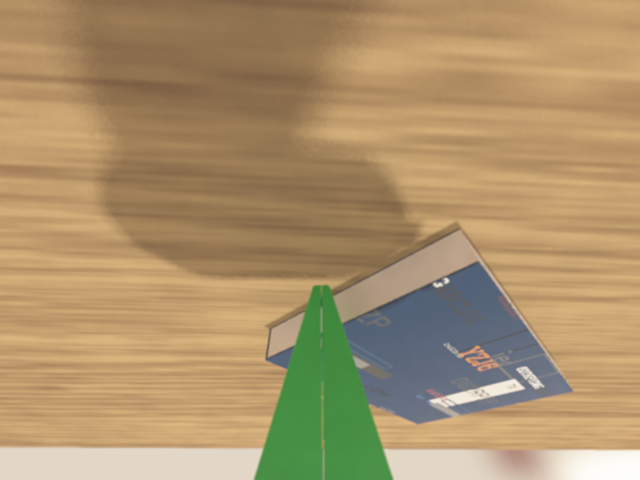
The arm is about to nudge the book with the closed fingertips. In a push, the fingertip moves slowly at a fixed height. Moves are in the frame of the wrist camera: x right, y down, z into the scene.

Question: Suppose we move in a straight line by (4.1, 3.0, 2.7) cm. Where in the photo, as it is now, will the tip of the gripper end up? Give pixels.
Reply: (391, 332)

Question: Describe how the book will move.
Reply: It slides along with almost no turn.
